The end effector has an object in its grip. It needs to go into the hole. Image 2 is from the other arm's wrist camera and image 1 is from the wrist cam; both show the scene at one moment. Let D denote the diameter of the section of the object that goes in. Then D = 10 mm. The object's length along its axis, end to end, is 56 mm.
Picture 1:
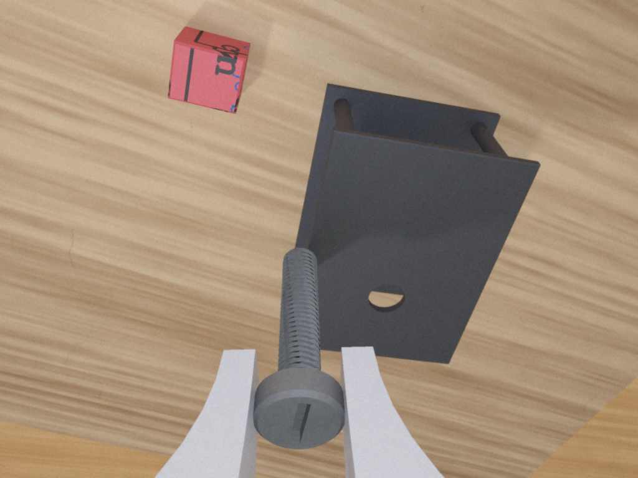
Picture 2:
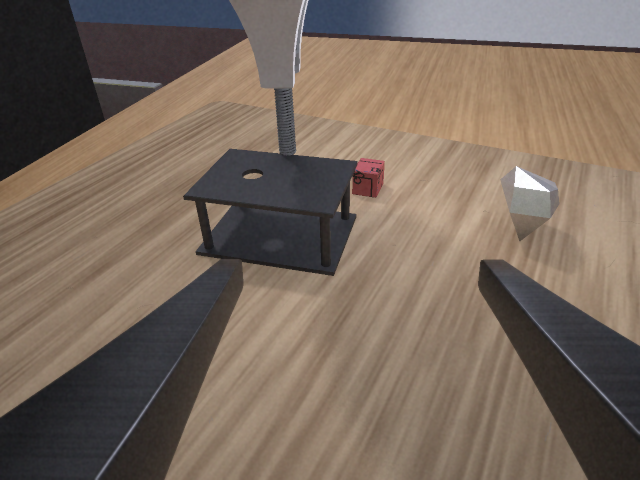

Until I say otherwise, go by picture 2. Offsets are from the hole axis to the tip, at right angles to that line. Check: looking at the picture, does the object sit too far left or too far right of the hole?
Too far right
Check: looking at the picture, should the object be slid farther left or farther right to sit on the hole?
Farther left
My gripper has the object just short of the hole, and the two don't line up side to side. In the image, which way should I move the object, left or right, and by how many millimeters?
Left, 20.3 mm
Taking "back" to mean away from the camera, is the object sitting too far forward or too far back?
too far back
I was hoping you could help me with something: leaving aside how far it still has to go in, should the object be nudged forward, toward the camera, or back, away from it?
forward
